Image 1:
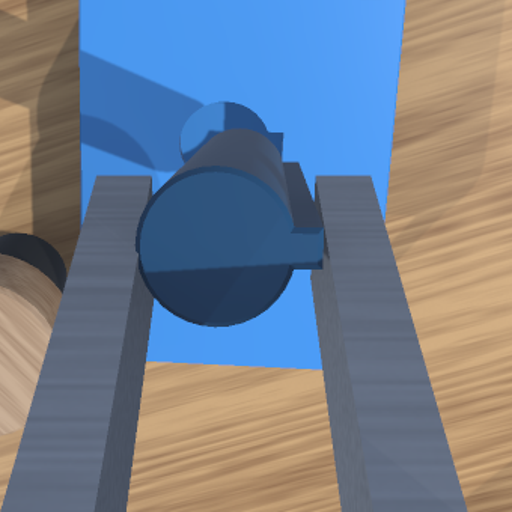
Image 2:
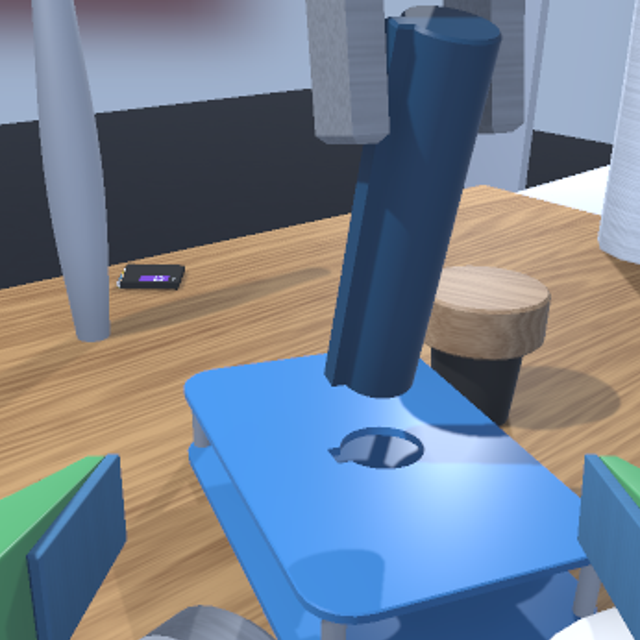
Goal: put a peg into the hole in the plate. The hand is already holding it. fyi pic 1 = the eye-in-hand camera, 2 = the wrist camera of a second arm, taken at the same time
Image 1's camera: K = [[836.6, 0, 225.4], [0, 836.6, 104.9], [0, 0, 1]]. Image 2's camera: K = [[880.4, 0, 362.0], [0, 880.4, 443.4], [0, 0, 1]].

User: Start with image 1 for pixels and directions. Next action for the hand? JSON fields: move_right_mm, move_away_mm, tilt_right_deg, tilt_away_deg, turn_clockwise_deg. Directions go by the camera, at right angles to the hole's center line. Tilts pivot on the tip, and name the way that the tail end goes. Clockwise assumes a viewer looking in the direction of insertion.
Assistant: {"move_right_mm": -3.7, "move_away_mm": 1.2, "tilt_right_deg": 2, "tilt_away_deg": 14, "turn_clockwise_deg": 2}

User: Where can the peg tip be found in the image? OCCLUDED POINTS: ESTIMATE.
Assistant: [239, 172]

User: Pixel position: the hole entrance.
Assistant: [224, 145]

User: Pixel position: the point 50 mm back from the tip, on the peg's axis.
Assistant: [228, 207]

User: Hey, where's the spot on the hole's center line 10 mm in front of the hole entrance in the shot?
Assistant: [223, 159]

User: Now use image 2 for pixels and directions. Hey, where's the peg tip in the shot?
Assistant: [374, 375]

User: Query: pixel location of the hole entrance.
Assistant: [382, 447]

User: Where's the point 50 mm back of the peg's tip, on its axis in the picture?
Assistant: [417, 182]

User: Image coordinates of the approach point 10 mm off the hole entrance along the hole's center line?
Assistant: [384, 412]

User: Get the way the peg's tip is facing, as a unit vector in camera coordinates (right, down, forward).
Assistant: [-0.16, 0.73, 0.66]

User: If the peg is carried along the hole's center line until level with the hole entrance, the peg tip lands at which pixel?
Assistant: [370, 451]

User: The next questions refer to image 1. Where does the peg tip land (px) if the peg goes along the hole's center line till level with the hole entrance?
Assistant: [240, 141]

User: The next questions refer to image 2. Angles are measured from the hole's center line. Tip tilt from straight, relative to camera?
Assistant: 12° away from the camera.

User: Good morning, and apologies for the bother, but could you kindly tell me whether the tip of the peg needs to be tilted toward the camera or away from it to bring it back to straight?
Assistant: Toward

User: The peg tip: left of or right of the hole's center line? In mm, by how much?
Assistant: left, 2.9 mm

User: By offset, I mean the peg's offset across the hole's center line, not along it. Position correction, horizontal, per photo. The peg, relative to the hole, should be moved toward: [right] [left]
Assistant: Right
